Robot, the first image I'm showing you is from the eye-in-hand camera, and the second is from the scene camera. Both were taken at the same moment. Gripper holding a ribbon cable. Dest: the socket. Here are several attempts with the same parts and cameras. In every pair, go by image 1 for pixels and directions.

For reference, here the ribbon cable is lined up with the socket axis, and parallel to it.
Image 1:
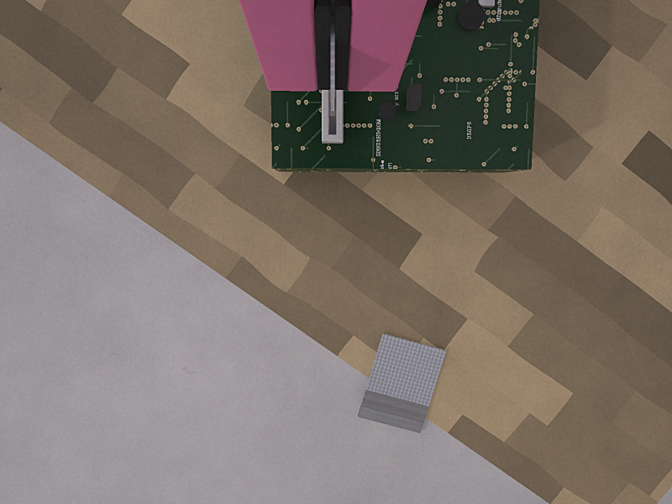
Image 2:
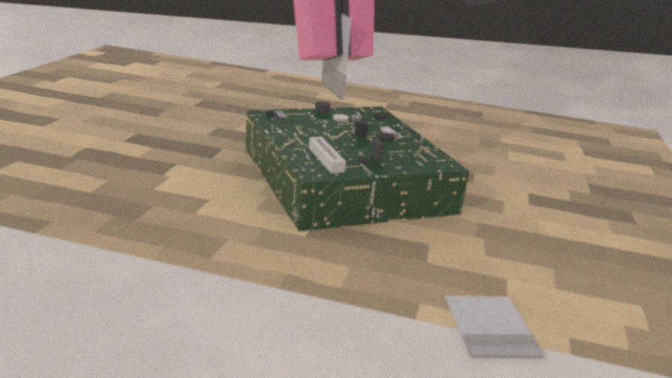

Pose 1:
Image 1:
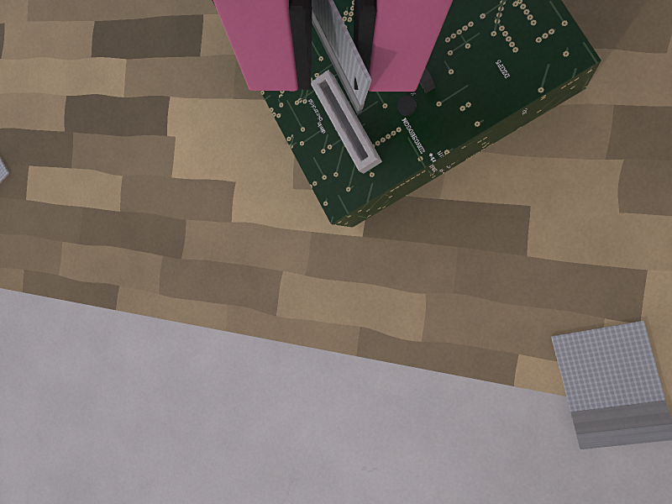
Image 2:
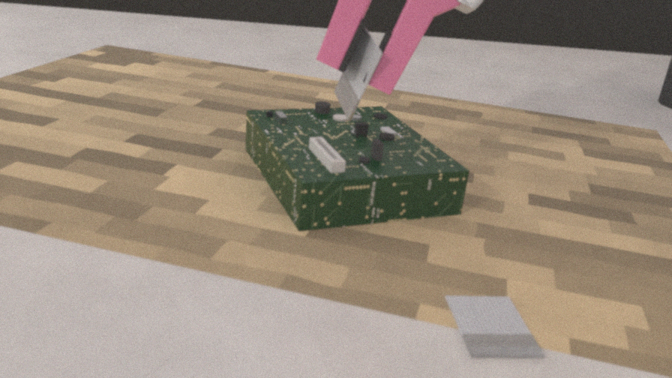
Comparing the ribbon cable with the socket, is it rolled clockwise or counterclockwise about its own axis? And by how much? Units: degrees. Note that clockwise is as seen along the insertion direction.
clockwise, 3.0 degrees
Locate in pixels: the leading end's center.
(336, 66)
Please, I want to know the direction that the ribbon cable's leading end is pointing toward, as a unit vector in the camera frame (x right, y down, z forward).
[-0.01, -0.12, 0.99]

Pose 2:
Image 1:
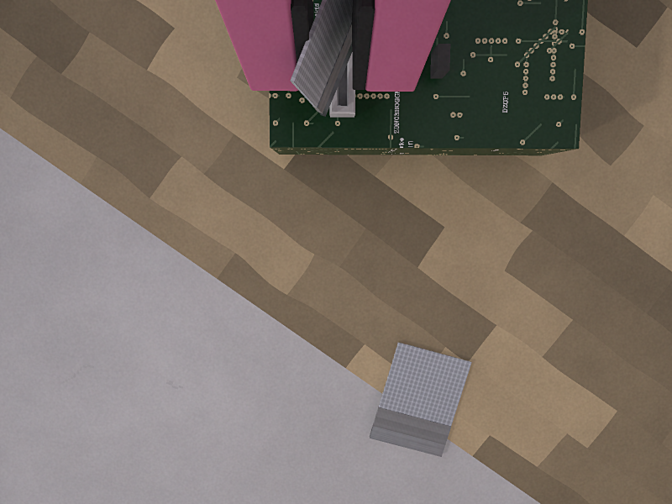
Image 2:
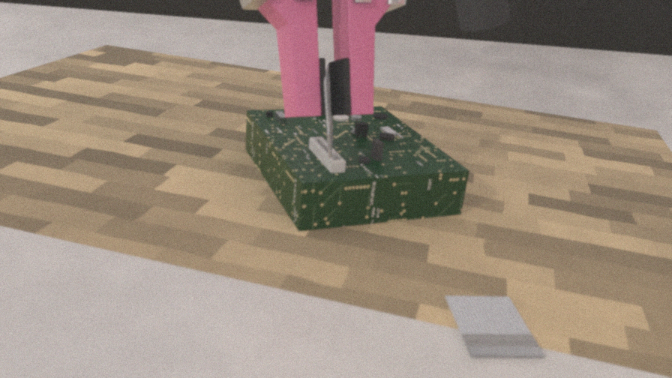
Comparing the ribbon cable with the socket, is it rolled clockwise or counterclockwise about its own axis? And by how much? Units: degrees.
clockwise, 23.2 degrees
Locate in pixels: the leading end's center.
(343, 67)
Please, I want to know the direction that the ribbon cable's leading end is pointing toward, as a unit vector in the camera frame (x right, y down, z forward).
[0.14, -0.10, 0.99]

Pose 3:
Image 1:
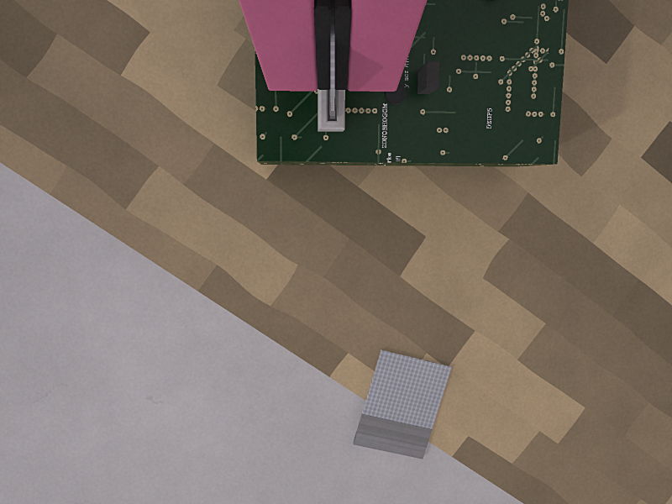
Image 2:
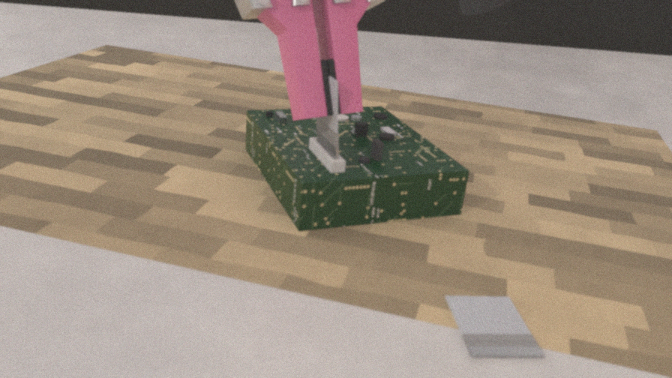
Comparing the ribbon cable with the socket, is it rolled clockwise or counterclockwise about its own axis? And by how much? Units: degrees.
0.0 degrees
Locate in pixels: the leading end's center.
(332, 66)
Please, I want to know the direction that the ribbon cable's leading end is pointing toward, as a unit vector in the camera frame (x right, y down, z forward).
[-0.01, -0.12, 0.99]
